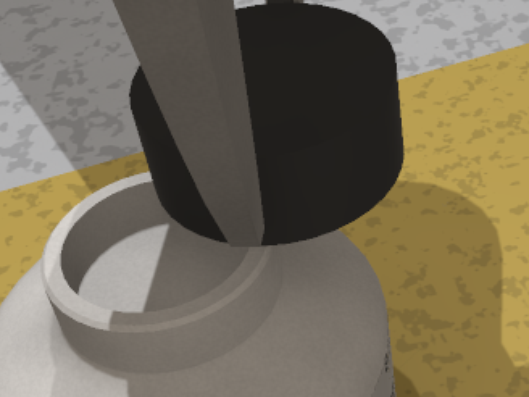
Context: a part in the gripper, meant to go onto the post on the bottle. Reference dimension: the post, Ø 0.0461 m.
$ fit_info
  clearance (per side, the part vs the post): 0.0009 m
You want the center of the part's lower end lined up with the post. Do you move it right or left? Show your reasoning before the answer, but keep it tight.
Lower end at [279, 161], post at [156, 241]
Gap along the axis ≈ 0.6 mm
Pushed straight on, it lands at [279, 163]
Its miss has a component of 137.8 px right
Scale that way ≈ 4.98 px/mm
Offset = 137.8 / 4.98 = 27.7 mm
Answer: Left
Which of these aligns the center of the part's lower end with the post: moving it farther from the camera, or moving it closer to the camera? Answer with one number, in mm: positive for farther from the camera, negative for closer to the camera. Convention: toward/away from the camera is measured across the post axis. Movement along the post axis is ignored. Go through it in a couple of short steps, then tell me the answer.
Lower end at [279, 161], post at [156, 241]
Gap along the axis ≈ 0.6 mm
Pushed straight on, it lands at [279, 163]
Its miss has a component of 49.4 px farther from the camera
Scale that way ≈ 3.21 px/mm
Offset = 49.4 / 3.21 = 15.4 mm
Answer: -15.4
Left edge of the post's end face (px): [44, 267]
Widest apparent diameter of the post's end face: 229 px
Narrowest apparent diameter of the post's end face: 149 px
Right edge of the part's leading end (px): [399, 133]
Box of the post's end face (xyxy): [44, 168, 267, 325]
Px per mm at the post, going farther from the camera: 3.4
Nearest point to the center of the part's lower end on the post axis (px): [155, 239]
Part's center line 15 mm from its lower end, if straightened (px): [268, 102]
